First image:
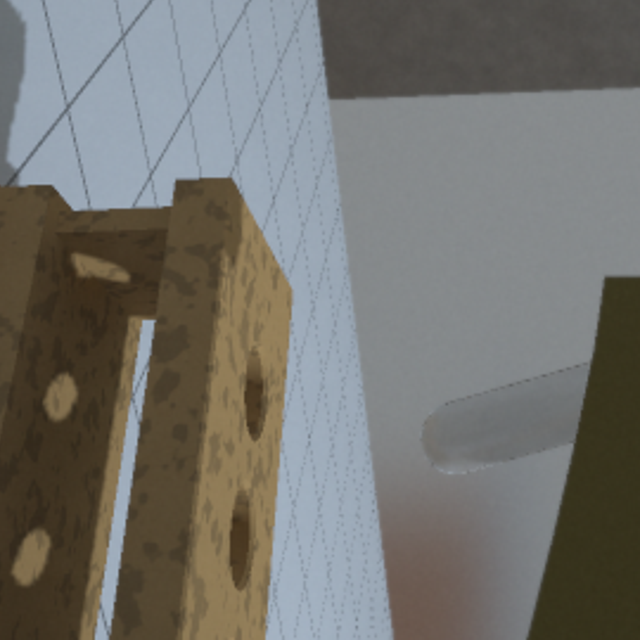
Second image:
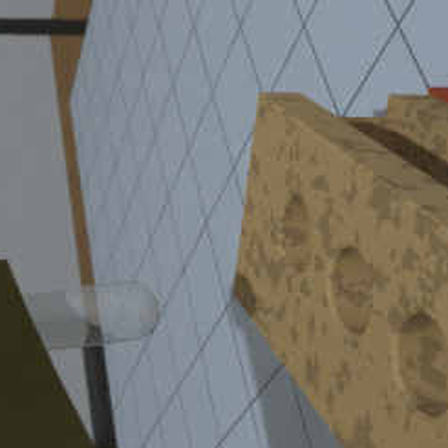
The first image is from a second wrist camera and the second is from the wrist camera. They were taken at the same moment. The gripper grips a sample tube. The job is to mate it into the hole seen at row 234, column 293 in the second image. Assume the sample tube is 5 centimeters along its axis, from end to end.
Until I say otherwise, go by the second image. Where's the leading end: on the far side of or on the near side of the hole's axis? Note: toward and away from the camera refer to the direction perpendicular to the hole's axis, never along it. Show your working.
The second image: leading end at [159, 306], hole at [293, 234]
The first image: leading end at [423, 446], hole at [256, 390]
Let g be the gap along the axis, d the offset away from the second image's camera, and s the offset downward in the second image
s ≈ 11.1 mm
In the second image it looks 18.4 mm out along the axis: 0.92 g + 0.39 d - 0.02 s = 18.4
In the first image it looks 7.6 mm across the axis (down is positive): -0.99 d + 0.17 s = 7.6
Solving: g = 22.7 mm, d = -5.8 mm
So: near side
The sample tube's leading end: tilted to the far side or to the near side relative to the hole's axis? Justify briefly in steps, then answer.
If it were straight, the sample tube would be seen about 74° from end-on
It's seen about 89° from end-on
Its back end leans 89 - 74 = 15° to the far side, so its leading end points to the near side
So: near side
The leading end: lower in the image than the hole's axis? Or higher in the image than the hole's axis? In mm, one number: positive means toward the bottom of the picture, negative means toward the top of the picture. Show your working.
Leading end at [159, 306], hole at [293, 234]
Gap along the axis ≈ 22.7 mm
Pushed straight in, it lands at [315, 309]
Its miss has a component of 75.3 px toward the bottom of the picture
Scale that way ≈ 6.78 px/mm
Offset = 75.3 / 6.78 = 11.1 mm
So: 11.1
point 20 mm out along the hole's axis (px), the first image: [410, 382]
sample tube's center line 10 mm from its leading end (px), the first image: [501, 424]
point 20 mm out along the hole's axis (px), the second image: [163, 231]
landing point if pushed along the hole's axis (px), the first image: [235, 456]
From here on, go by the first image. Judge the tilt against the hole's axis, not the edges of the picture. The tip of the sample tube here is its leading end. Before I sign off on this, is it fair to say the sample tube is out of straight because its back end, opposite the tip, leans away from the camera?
No
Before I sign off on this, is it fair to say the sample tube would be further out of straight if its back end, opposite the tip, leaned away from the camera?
No
